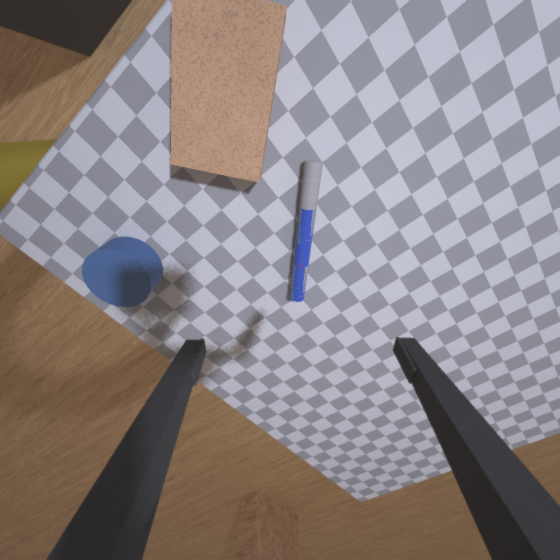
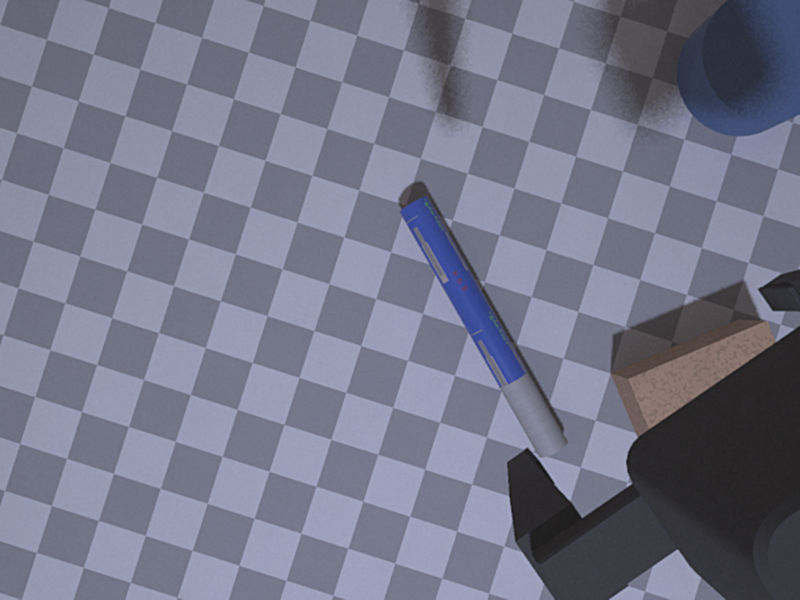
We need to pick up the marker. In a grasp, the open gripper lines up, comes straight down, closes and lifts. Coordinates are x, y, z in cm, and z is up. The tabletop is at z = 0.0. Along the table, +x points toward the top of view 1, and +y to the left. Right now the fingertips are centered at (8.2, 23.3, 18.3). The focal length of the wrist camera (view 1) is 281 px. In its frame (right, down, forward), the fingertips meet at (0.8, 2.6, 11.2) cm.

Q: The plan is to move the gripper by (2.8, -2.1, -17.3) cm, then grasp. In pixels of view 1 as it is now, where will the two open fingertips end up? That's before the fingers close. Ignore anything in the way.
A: (269, 185) and (354, 184)

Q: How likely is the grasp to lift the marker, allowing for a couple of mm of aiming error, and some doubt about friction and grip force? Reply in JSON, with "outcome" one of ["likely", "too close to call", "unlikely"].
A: {"outcome": "too close to call"}

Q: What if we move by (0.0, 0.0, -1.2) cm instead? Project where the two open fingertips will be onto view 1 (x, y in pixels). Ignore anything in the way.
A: (212, 325) and (384, 324)

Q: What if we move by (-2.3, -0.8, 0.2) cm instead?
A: (230, 386) and (403, 385)

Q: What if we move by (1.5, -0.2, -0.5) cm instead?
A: (209, 308) and (403, 306)

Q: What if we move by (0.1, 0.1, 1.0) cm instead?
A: (195, 362) and (400, 360)
